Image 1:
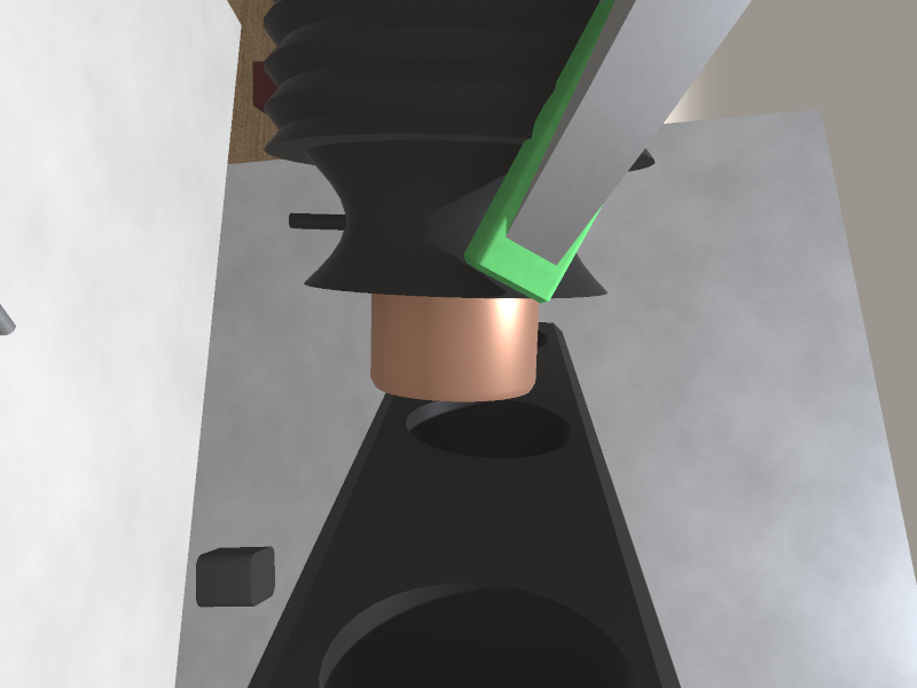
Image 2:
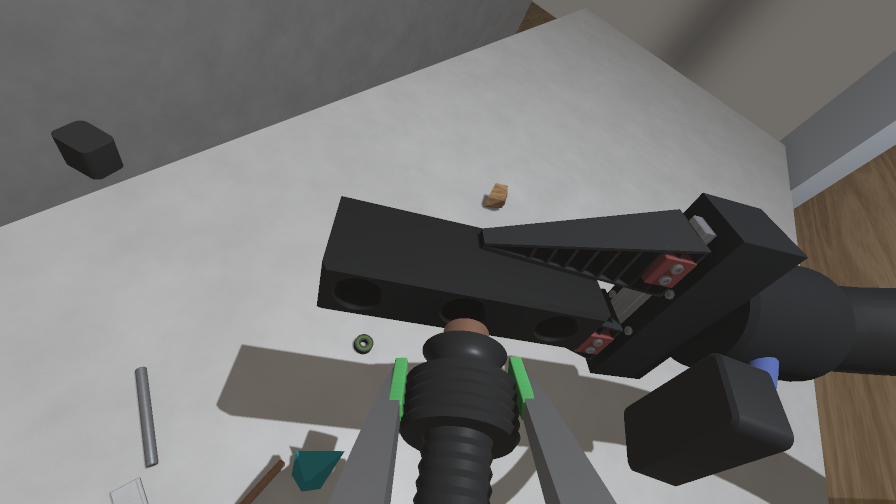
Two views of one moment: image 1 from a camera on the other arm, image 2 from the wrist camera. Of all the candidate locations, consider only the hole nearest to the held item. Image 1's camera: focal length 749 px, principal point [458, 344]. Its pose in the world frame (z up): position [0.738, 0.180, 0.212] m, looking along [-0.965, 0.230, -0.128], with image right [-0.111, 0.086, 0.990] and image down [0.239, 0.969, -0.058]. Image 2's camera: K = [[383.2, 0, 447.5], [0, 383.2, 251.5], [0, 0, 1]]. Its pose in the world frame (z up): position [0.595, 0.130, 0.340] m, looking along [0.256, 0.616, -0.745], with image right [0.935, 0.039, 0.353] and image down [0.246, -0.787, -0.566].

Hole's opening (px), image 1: [489, 424]
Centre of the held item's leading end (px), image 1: [452, 385]
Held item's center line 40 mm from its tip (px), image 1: [463, 32]
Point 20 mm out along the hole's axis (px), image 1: [499, 264]
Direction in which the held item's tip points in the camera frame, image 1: [-0.03, 0.99, 0.14]
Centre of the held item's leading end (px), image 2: [466, 331]
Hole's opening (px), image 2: [463, 313]
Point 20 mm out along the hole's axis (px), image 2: [465, 354]
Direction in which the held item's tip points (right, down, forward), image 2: [0.10, -0.69, 0.71]
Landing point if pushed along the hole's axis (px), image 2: [465, 320]
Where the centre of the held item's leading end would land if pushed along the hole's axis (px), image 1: [450, 430]

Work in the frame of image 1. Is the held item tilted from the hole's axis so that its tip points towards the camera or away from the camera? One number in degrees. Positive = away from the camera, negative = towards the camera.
-7

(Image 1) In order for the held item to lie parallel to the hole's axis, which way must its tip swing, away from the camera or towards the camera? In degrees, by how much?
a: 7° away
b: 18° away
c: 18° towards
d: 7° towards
a

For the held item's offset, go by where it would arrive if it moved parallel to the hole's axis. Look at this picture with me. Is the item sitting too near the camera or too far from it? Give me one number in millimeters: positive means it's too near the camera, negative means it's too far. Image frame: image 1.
+2.6 mm

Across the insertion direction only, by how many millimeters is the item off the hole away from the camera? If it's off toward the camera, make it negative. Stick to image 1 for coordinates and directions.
-2.6 mm

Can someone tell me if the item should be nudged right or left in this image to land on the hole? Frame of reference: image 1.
It should be nudged right.

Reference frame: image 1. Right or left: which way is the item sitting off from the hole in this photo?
left
